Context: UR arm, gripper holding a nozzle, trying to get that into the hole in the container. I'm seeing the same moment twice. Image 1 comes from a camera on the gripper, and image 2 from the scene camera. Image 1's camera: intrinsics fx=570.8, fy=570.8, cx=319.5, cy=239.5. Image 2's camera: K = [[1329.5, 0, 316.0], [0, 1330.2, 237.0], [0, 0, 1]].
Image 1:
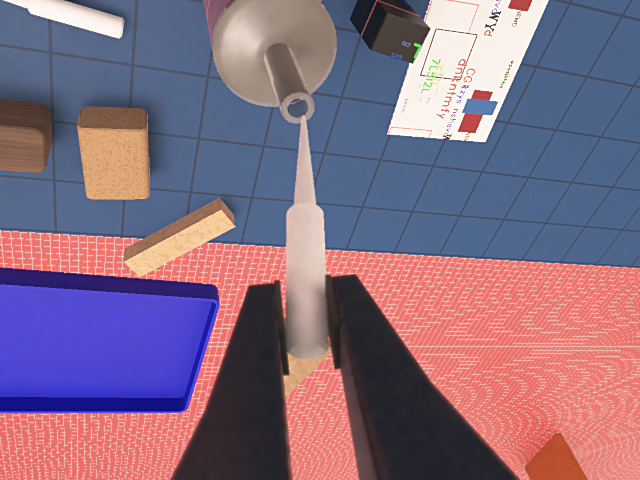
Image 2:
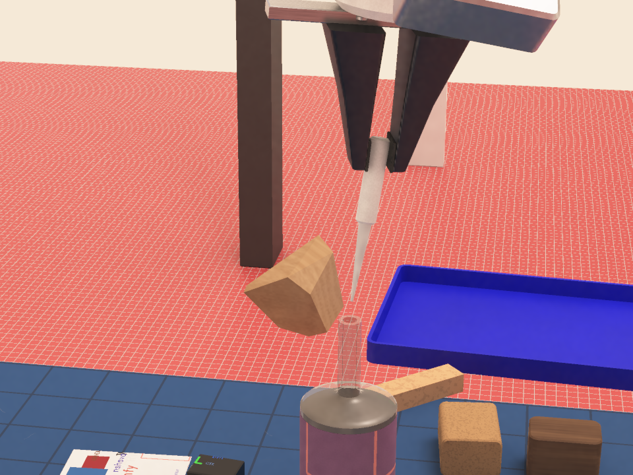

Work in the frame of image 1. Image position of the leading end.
[303, 117]
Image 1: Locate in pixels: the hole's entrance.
[297, 108]
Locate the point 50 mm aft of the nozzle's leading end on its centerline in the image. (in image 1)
[305, 253]
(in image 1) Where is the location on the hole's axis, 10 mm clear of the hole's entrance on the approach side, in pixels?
[303, 124]
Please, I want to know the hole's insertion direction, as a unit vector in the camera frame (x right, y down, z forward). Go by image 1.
[-0.21, -0.65, 0.73]
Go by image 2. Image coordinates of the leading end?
[351, 301]
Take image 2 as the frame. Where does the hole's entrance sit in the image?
[350, 319]
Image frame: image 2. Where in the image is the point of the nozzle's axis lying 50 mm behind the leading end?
[370, 194]
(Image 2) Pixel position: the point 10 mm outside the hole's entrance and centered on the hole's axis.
[350, 300]
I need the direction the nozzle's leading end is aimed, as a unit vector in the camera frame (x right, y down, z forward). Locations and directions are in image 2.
[-0.16, 0.97, 0.17]
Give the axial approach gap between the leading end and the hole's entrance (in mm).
11 mm
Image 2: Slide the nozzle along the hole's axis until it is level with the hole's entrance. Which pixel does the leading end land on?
[351, 322]
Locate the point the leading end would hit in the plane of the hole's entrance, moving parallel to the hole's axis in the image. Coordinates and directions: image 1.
[297, 100]
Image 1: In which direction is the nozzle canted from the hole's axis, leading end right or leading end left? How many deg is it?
right, 13°
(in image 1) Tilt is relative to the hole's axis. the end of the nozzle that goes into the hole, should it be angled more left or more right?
left
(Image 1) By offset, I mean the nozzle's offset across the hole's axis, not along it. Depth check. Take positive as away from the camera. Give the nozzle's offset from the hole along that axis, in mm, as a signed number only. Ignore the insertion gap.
-3
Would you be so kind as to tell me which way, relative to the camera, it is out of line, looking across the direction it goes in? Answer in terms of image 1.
Toward the camera
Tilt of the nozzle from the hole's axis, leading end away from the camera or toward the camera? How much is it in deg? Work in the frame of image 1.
toward, 7°
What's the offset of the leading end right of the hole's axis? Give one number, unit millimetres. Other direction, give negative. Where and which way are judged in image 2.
1
